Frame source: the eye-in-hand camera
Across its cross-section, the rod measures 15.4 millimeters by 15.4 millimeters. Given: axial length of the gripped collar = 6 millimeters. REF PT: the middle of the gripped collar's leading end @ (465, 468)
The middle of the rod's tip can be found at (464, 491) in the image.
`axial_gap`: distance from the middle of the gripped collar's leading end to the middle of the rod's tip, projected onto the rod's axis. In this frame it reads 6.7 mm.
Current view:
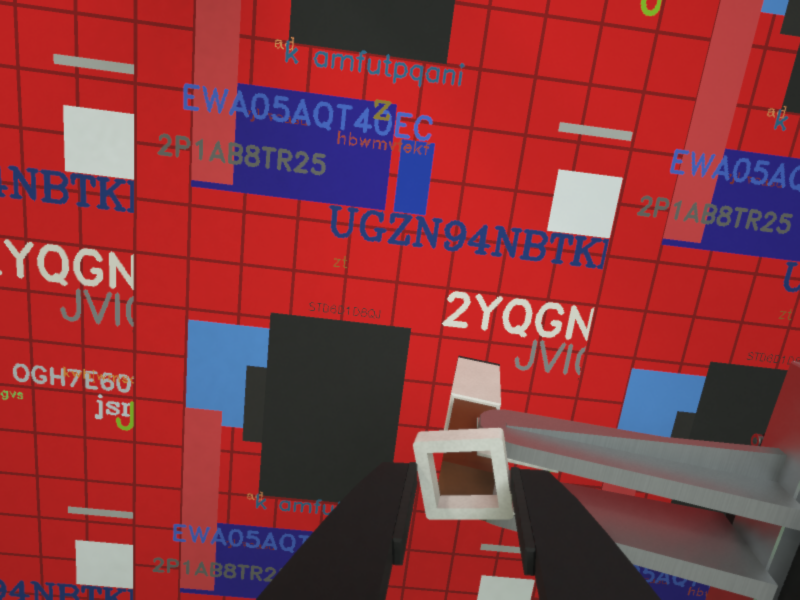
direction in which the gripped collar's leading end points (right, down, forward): [0.23, -0.24, 0.94]
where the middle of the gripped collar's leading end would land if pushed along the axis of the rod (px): (466, 455)
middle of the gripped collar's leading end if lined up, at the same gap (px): (463, 505)
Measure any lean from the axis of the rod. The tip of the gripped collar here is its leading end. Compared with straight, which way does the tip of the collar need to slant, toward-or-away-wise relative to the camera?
Away from the camera
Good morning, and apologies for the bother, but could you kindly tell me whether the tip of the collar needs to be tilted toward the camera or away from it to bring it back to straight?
Away
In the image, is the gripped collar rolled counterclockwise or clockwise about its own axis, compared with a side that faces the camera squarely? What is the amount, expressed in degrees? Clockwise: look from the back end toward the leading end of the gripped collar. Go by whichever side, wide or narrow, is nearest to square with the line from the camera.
counterclockwise, 18°
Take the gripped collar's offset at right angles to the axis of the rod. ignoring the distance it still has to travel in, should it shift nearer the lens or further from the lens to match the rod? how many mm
further from the lens, 11.1 mm
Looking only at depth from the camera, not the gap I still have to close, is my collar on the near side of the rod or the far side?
It's on the near side.
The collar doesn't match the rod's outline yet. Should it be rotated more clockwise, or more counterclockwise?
It should be rotated more clockwise.
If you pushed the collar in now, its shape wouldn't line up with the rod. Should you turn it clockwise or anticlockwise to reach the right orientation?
Turn it clockwise.
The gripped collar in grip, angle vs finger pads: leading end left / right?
right
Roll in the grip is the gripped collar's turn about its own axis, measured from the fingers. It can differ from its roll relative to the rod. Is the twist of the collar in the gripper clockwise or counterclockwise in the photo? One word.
counterclockwise
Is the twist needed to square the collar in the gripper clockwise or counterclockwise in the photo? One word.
clockwise
